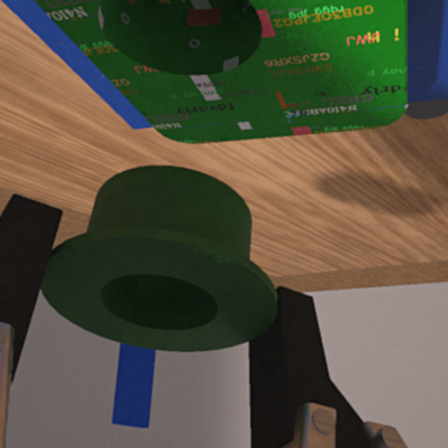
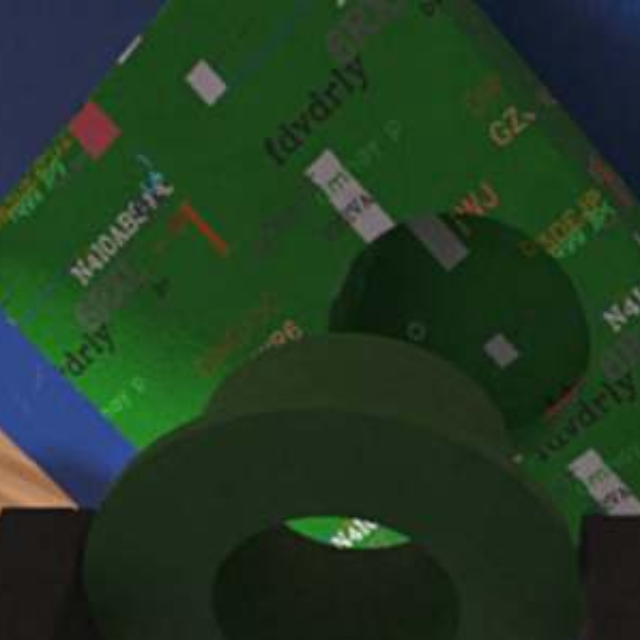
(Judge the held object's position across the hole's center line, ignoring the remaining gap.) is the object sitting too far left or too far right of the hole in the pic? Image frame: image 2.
too far left

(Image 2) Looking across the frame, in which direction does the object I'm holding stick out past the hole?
To the left.

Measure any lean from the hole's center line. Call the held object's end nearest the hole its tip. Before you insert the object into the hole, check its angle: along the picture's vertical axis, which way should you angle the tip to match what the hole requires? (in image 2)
Down

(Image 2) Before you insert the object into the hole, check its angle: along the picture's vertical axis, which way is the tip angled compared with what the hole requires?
Up

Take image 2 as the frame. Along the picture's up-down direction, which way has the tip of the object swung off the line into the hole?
Upward

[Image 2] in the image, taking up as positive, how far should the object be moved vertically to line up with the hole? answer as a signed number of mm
+0.6 mm

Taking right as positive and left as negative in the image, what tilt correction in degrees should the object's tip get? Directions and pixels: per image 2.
9°

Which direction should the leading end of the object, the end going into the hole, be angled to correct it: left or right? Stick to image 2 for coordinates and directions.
right

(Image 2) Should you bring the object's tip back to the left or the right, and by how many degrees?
The right, 9°
